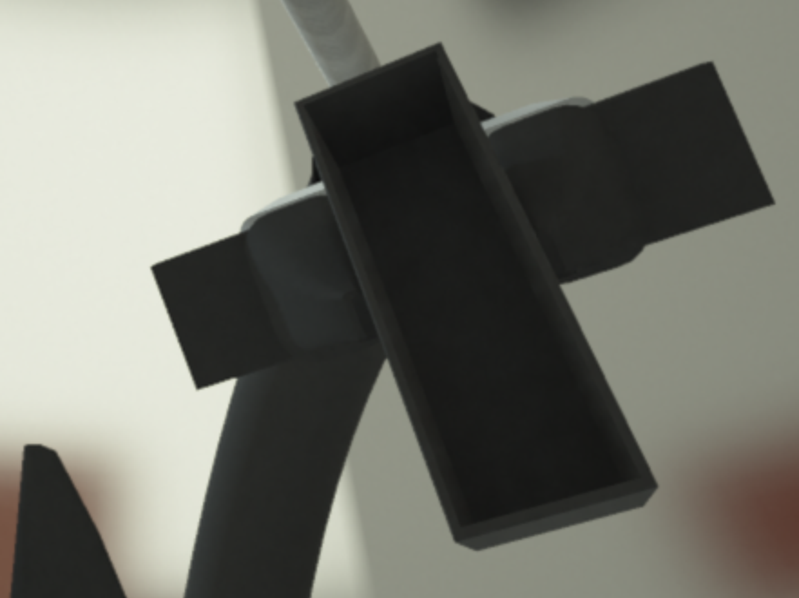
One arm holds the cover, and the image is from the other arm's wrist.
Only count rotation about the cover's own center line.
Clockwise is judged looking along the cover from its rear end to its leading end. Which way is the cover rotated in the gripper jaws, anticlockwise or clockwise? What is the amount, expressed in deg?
1° clockwise
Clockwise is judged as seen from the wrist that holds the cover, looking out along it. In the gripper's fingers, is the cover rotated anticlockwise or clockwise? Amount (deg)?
1° clockwise
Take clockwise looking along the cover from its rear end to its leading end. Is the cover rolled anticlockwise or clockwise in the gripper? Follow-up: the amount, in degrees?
1° clockwise
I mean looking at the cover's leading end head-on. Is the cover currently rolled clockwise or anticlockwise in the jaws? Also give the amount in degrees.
1° anticlockwise
